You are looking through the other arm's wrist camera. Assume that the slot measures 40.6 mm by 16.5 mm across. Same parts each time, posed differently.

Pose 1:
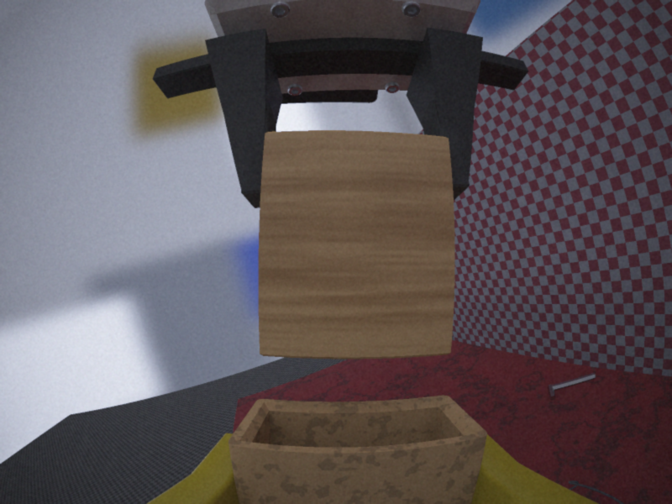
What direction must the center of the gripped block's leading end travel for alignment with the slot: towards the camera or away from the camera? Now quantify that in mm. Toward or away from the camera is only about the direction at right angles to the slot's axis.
8.5 mm towards

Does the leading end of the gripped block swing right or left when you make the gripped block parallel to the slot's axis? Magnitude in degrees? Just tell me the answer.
1 degree right

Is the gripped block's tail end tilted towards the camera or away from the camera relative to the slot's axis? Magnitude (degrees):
4 degrees towards

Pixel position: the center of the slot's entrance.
(358, 422)

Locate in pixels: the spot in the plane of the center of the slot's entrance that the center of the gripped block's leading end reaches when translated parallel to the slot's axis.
(354, 406)

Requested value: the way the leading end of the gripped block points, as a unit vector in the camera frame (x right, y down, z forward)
[-0.01, 1.00, -0.03]

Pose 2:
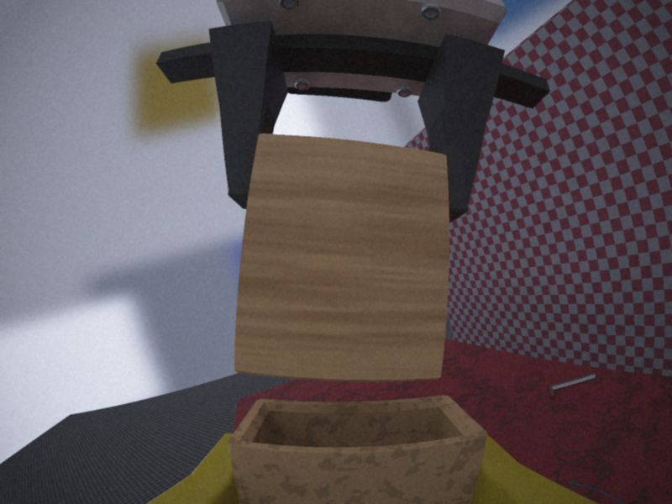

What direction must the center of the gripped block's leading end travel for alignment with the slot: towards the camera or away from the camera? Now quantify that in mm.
3.1 mm towards

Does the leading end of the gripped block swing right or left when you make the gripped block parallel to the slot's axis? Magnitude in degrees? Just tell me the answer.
4 degrees right

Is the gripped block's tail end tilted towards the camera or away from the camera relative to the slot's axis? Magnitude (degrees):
1 degree away

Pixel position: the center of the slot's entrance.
(358, 422)

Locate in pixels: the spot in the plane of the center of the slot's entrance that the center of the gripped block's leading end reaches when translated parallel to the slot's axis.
(337, 416)

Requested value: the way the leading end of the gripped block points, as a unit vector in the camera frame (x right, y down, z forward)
[-0.07, 0.99, -0.13]

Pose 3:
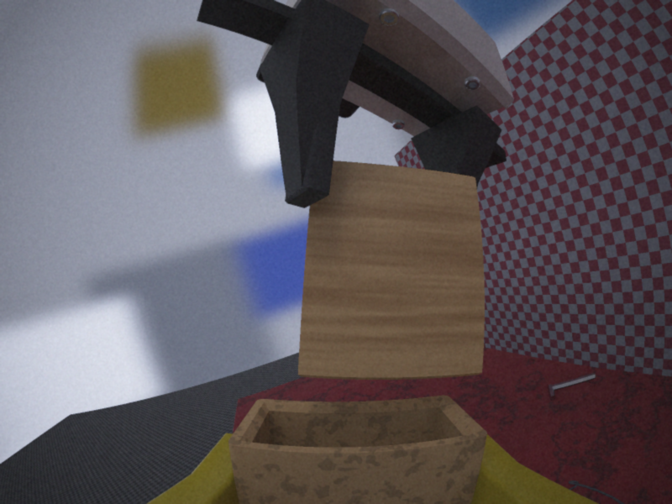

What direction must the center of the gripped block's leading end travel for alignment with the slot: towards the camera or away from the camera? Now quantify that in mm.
8.4 mm towards

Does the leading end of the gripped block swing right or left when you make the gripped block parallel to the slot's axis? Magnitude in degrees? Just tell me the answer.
2 degrees right

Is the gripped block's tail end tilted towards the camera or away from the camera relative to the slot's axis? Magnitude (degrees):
7 degrees away

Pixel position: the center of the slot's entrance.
(358, 422)

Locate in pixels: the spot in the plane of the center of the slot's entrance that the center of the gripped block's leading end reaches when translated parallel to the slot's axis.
(387, 407)

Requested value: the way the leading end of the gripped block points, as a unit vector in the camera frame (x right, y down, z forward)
[-0.05, 0.97, -0.22]

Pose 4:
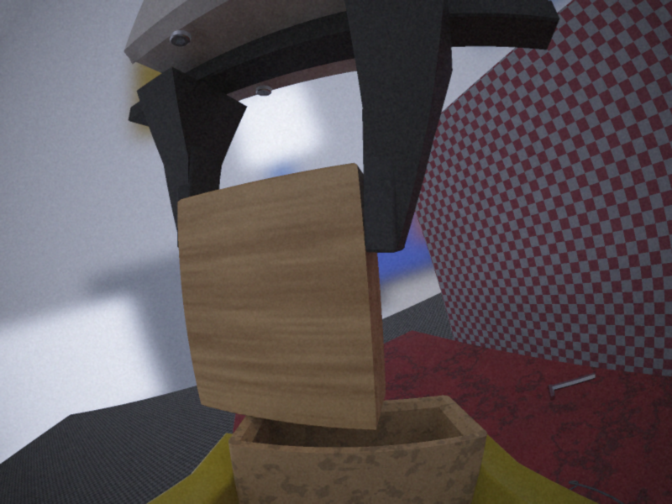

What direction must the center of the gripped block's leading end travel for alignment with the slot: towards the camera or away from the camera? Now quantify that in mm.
5.1 mm towards

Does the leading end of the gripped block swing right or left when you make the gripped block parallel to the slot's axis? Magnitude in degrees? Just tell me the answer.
5 degrees left

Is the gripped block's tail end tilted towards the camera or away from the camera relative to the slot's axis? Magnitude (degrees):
5 degrees towards

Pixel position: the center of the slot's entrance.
(358, 422)

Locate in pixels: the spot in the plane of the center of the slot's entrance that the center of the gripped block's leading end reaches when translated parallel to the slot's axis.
(291, 413)

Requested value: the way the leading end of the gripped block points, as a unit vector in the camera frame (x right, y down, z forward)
[0.08, 1.00, -0.02]

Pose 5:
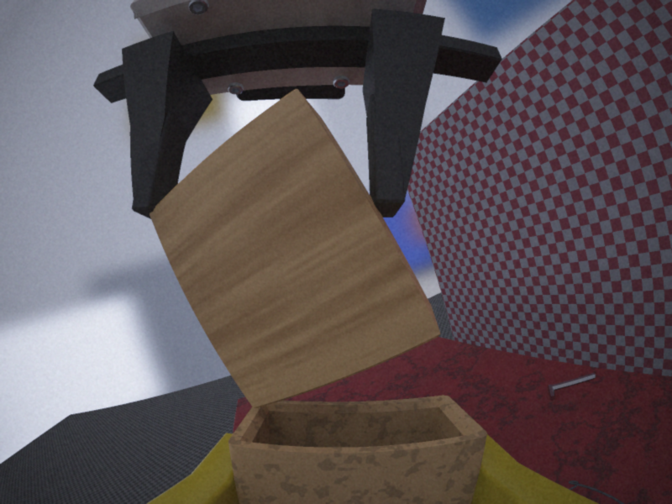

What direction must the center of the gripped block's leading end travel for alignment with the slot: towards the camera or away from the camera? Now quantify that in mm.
0.3 mm towards

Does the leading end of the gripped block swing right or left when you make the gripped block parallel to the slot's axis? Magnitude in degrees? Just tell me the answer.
29 degrees left

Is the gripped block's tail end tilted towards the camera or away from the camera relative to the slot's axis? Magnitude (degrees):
7 degrees towards

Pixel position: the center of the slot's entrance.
(358, 422)

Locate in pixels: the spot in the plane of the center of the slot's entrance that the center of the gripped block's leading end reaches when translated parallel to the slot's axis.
(343, 422)

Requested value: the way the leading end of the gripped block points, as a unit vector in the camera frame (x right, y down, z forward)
[0.50, 0.87, -0.01]

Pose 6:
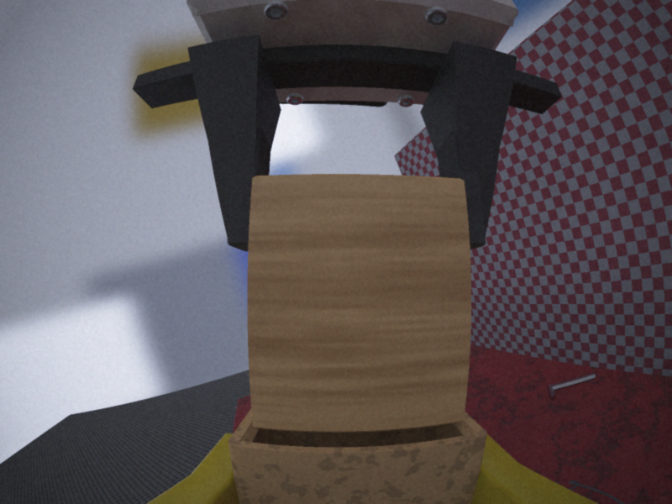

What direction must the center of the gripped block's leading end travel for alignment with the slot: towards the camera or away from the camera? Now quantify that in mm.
0.0 mm

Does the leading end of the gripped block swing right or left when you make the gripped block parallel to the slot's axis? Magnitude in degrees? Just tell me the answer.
0 degrees

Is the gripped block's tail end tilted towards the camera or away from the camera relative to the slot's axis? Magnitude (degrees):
0 degrees

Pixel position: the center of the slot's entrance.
(358, 422)

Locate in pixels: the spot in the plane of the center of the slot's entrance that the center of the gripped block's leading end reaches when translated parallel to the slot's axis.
(358, 422)

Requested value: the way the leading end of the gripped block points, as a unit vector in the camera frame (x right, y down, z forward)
[0.00, 0.99, -0.11]

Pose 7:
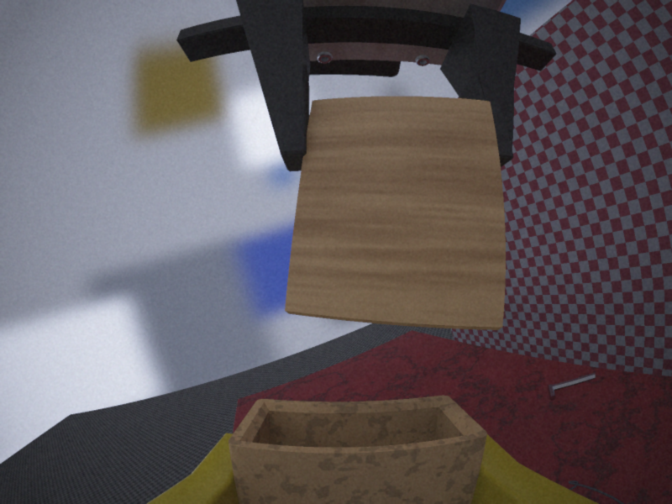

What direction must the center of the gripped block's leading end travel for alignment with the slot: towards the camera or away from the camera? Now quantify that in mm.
1.4 mm towards

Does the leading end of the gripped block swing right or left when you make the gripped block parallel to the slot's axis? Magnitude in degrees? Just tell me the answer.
5 degrees right

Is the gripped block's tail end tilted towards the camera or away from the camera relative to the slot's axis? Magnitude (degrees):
3 degrees away

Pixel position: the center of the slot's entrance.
(358, 422)

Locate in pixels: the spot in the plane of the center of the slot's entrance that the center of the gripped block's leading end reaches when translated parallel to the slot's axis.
(390, 420)

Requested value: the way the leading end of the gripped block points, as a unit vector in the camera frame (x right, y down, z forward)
[-0.09, 0.99, -0.15]

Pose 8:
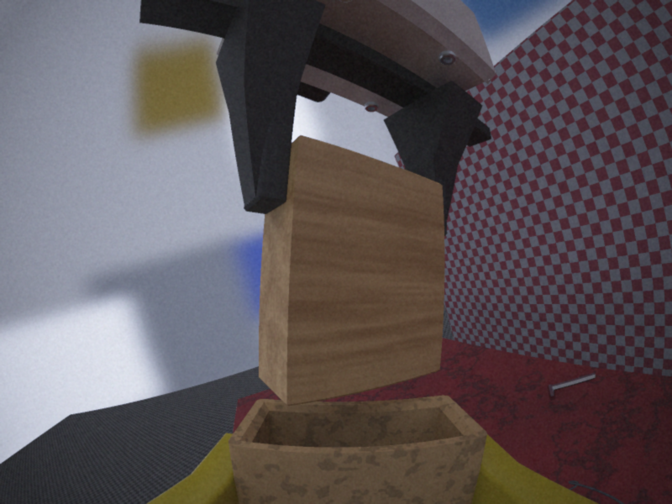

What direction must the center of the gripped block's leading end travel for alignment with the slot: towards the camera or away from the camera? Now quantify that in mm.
6.2 mm towards

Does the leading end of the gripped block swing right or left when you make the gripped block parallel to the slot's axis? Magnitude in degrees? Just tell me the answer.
2 degrees right

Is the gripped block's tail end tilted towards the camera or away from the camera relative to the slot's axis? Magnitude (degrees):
0 degrees

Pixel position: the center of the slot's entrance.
(358, 422)

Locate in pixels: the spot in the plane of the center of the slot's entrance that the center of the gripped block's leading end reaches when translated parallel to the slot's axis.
(356, 410)

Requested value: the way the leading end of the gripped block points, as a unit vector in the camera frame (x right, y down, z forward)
[-0.04, 0.99, -0.11]
